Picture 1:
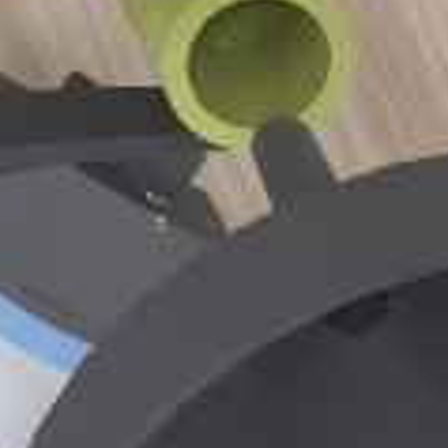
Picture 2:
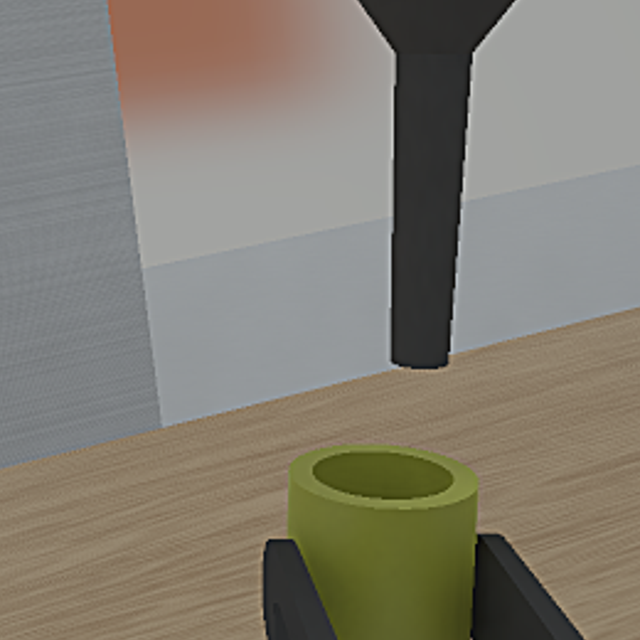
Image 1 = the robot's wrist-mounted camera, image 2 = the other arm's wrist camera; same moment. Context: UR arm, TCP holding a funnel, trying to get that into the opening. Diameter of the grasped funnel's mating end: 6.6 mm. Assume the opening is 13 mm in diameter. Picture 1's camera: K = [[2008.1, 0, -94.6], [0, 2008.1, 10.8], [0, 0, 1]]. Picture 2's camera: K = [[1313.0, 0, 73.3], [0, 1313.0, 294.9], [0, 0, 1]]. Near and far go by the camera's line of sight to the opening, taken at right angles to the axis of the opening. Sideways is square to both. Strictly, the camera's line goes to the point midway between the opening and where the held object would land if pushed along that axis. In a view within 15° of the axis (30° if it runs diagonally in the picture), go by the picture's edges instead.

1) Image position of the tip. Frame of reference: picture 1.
(281, 143)

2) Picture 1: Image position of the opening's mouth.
(258, 63)

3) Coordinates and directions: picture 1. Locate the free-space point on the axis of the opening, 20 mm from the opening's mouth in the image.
(302, 157)

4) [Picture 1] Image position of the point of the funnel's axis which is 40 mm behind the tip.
(395, 392)

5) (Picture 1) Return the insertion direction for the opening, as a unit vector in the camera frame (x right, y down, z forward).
[-0.01, -0.35, 0.93]

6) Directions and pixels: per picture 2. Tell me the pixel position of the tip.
(419, 361)

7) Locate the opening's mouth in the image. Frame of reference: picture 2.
(382, 474)

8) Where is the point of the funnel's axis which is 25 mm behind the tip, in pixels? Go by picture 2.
(432, 87)

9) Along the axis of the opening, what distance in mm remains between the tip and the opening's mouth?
11 mm

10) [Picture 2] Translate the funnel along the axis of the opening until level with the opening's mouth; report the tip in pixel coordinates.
(413, 473)

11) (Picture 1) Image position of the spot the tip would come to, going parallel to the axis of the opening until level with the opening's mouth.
(259, 93)

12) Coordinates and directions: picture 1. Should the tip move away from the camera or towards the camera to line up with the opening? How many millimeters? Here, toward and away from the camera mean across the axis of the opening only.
towards, 3 mm

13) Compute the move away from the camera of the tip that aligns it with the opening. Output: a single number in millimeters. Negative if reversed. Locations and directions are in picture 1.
-3

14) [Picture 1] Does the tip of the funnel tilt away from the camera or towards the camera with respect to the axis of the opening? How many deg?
0°

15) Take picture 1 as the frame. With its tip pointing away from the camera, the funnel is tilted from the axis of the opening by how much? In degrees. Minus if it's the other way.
0
